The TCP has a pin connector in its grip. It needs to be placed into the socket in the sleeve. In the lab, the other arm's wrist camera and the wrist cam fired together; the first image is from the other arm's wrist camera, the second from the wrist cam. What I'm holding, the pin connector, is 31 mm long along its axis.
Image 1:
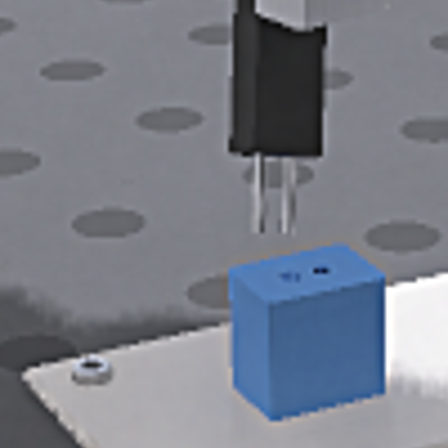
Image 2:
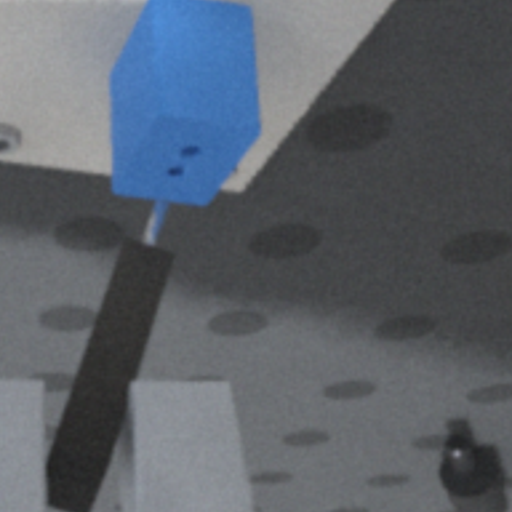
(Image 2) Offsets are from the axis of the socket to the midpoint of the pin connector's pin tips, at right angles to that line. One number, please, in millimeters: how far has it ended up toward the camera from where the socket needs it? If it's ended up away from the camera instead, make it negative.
-2.1 mm

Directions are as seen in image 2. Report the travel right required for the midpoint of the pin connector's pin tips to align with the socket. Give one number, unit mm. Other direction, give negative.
+2.5

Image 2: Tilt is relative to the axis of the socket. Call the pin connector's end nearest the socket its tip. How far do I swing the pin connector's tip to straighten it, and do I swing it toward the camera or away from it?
20°, toward the camera

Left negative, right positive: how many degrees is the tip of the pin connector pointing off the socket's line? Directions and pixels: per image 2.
14°

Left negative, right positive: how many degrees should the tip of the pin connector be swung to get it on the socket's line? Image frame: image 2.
-14°
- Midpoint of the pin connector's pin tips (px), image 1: [272, 233]
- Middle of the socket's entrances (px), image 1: [306, 272]
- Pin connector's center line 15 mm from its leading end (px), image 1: [278, 81]
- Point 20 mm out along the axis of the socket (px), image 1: [303, 82]
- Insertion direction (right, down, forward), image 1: [0.02, 0.92, 0.40]
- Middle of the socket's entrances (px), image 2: [183, 163]
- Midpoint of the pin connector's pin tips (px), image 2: [158, 218]
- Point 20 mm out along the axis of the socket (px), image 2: [194, 368]
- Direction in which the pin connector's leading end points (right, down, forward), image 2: [0.29, -0.76, 0.59]
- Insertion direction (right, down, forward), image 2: [0.00, -0.94, 0.33]
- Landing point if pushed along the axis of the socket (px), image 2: [156, 177]
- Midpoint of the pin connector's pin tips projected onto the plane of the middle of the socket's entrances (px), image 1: [273, 272]

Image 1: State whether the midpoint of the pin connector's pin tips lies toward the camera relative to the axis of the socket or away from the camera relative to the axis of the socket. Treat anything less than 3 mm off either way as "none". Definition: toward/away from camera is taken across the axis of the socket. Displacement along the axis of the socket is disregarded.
none
